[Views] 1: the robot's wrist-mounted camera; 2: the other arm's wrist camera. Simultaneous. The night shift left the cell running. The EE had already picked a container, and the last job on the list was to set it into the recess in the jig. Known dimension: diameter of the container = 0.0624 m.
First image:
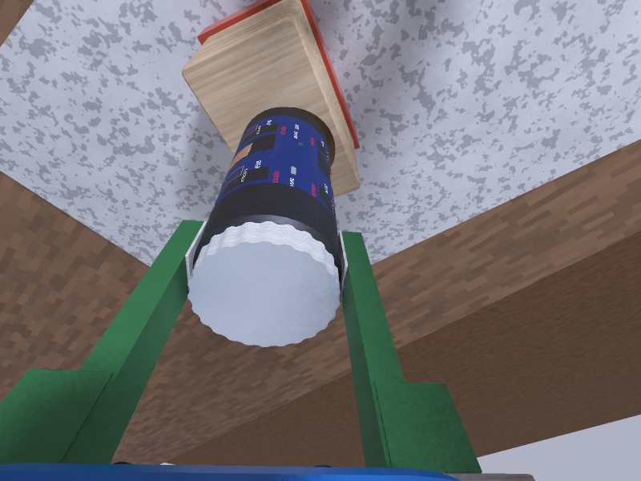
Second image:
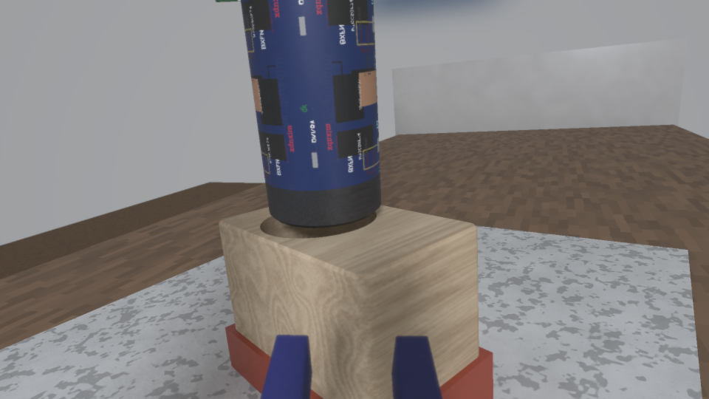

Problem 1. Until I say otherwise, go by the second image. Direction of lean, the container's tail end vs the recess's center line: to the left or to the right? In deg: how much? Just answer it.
Right, 1°
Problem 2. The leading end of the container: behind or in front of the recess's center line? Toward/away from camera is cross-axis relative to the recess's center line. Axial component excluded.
In front
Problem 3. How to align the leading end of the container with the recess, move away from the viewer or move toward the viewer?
Away
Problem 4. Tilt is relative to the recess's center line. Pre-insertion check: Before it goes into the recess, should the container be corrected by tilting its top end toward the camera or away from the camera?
Its top end should be tilted 6° away from the camera.
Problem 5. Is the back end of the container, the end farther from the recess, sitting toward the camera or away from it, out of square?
Toward the camera
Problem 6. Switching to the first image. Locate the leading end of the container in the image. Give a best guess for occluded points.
[285, 150]
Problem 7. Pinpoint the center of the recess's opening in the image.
[291, 150]
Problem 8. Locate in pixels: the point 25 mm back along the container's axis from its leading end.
[283, 165]
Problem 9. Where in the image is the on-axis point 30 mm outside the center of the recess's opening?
[289, 172]
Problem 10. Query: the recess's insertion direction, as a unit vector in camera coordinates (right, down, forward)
[-0.02, -0.68, 0.73]
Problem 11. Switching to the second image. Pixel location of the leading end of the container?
[325, 207]
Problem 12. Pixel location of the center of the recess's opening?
[318, 218]
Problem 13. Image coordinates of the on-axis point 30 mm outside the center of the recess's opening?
[313, 167]
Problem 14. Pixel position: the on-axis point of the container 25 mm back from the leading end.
[322, 163]
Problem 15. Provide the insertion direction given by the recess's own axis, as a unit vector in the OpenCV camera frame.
[0.08, 0.97, 0.24]
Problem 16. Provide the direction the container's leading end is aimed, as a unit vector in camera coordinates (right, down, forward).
[0.06, 0.94, 0.34]
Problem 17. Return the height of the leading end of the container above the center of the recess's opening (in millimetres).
7.5 mm
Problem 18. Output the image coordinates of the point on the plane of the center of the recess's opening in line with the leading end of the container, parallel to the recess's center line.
[327, 219]
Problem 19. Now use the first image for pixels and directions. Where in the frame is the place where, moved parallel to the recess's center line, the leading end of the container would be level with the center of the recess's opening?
[285, 145]
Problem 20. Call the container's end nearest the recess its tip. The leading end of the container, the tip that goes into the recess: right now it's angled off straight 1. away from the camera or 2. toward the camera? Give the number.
1
